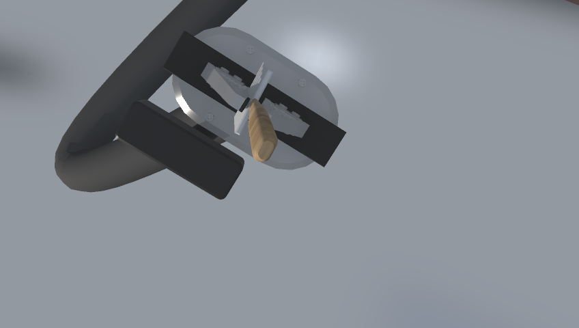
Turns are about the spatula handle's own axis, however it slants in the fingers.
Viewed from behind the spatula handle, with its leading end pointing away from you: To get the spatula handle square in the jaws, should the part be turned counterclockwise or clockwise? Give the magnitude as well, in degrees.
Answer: 3° counterclockwise
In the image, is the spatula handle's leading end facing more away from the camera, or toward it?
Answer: toward
